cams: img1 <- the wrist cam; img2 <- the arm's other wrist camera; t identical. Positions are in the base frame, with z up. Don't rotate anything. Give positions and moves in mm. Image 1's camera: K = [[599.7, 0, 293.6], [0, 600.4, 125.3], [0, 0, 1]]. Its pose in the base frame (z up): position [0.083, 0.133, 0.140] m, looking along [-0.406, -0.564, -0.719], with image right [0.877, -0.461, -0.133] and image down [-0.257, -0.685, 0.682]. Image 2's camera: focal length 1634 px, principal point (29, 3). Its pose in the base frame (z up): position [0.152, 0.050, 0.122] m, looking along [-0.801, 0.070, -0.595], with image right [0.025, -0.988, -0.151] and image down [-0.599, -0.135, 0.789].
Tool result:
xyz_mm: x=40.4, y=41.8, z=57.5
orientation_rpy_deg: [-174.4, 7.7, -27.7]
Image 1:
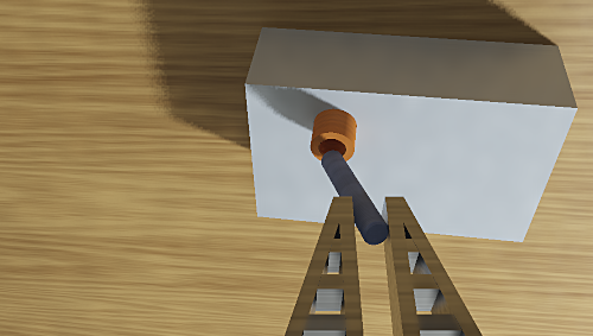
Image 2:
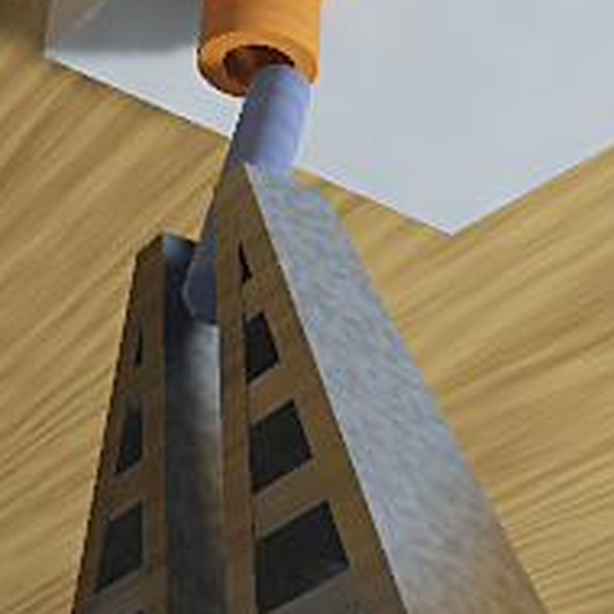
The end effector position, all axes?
x=40.4, y=41.8, z=57.5

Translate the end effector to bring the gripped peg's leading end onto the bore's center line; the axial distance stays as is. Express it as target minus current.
x=1.2, y=2.4, z=0.0

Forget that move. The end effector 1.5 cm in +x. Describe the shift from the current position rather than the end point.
x=15.0, y=0.0, z=0.0
